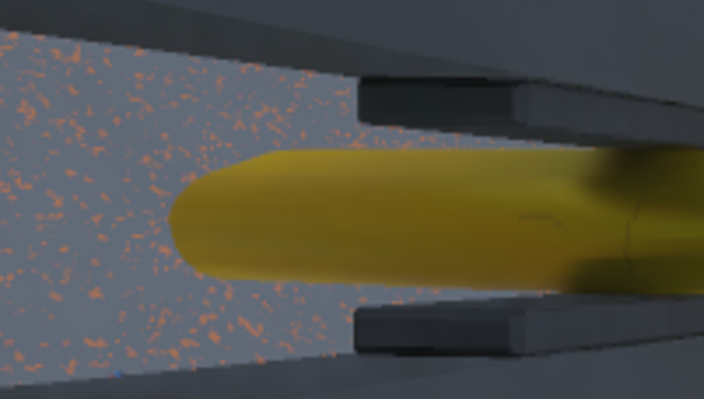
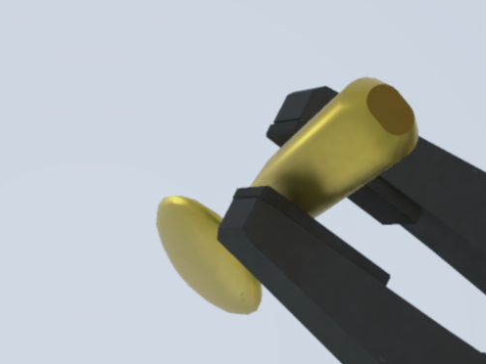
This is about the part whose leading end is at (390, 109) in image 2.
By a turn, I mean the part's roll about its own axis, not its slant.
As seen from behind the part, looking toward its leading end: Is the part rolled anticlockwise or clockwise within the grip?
anticlockwise
